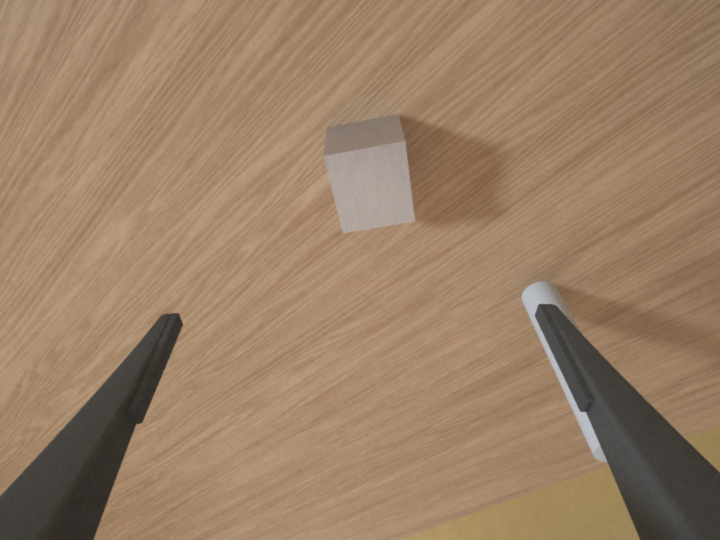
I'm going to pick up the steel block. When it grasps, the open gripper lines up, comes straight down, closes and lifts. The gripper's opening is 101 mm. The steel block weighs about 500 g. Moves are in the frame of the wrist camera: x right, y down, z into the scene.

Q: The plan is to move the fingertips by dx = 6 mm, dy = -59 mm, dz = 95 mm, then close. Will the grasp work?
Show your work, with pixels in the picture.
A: Open fingertips: (272, 180) and (470, 175)
Their height above the table: 30 mm
Way in: clear.
The fingers overlap it by 7 mm from their tips.
Width at the pads: 39 mm
Once gripped, the pads press on it about 10° from head-on.
Weight: about 500 g
Center of mass: (370, 174), 4 mm horizontally from the middle of where it's gripped
The pads can hold that.
Answer: Yes.

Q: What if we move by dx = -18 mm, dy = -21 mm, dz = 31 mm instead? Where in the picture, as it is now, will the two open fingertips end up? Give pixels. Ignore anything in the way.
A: (167, 249) and (449, 242)

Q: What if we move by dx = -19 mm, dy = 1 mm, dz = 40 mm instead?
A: (176, 307) and (443, 301)

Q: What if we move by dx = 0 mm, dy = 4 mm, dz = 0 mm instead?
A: (181, 330) and (535, 321)

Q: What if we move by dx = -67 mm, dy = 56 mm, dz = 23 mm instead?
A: (10, 475) and (309, 467)
